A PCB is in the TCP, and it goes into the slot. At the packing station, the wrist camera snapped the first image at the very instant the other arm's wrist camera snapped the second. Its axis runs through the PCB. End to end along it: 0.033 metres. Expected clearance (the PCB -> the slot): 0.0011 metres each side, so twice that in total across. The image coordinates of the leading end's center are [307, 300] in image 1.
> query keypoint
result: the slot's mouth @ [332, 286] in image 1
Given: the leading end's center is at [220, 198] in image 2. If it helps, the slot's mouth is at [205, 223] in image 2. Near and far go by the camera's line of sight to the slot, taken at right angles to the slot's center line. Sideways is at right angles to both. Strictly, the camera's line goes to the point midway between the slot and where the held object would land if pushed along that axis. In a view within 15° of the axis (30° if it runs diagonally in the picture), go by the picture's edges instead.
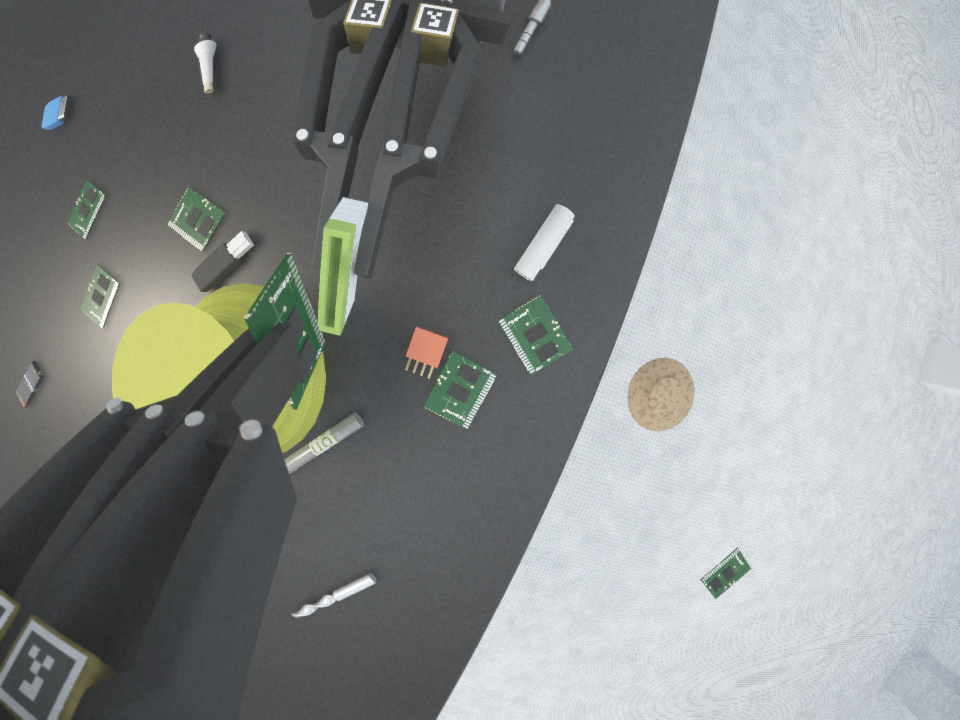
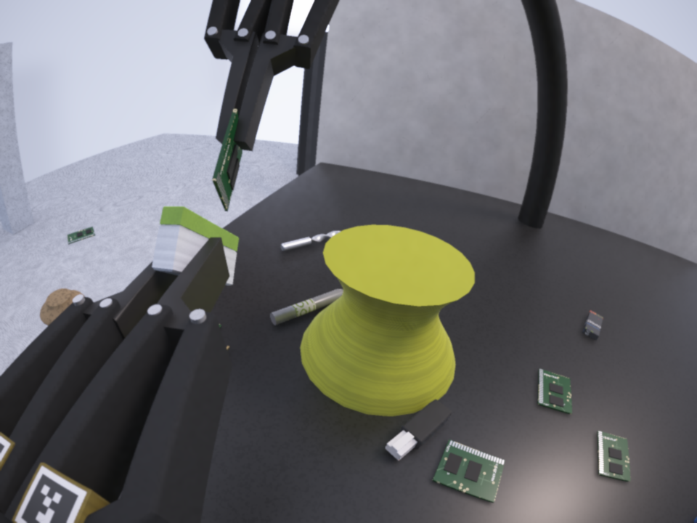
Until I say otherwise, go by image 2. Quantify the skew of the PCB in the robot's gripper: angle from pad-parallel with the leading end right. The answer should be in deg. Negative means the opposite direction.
0.0

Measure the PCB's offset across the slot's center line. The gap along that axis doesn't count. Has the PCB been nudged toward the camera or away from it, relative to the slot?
Toward it

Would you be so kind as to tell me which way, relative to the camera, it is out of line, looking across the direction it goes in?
Toward the camera

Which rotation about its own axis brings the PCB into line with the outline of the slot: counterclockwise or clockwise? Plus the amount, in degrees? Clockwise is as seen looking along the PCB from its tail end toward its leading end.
19.9° clockwise

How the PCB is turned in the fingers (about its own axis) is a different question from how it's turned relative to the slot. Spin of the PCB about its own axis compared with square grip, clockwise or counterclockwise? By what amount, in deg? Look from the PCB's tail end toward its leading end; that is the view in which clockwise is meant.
4.1° counterclockwise
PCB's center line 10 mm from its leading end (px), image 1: [297, 319]
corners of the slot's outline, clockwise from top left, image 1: [331, 237], [341, 239], [333, 329], [324, 327]
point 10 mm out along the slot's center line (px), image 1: [324, 304]
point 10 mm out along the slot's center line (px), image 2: [209, 201]
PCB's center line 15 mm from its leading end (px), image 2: [228, 166]
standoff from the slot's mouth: 11.3 mm
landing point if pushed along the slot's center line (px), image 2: [216, 223]
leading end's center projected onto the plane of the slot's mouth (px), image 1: [317, 281]
